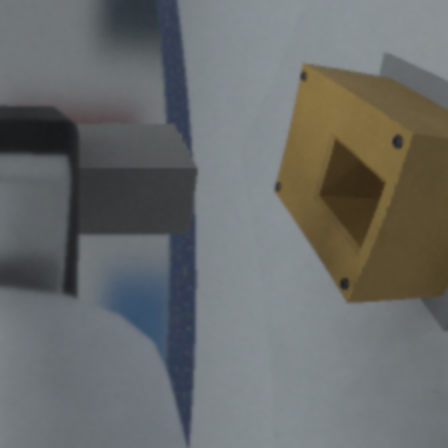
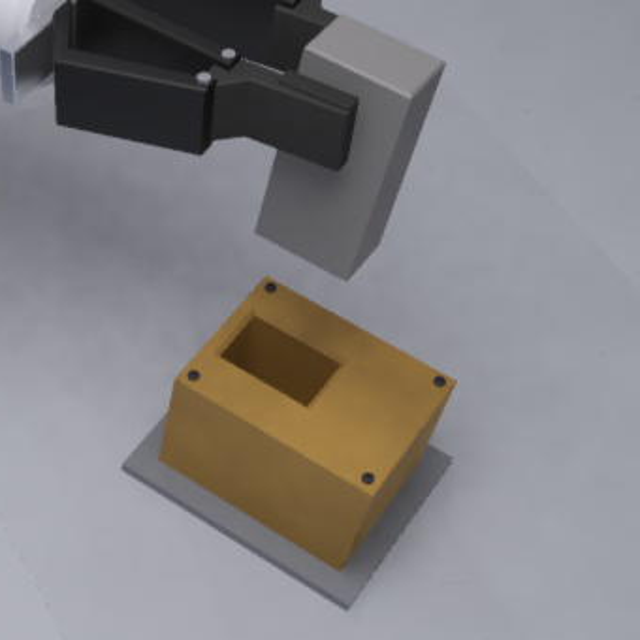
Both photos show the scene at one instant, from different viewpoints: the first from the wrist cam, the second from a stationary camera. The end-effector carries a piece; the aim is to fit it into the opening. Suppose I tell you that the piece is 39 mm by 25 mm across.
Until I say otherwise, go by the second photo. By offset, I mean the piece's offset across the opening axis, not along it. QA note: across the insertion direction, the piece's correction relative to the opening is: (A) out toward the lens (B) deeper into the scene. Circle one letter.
B
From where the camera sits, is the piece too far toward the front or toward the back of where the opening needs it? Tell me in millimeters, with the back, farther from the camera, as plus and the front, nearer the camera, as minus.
-2 mm
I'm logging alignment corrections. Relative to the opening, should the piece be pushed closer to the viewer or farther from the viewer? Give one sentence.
It should be pushed farther from the viewer.
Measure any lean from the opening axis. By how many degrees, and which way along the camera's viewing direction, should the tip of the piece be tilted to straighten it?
4° away from the camera
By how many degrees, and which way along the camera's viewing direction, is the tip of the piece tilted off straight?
4° toward the camera
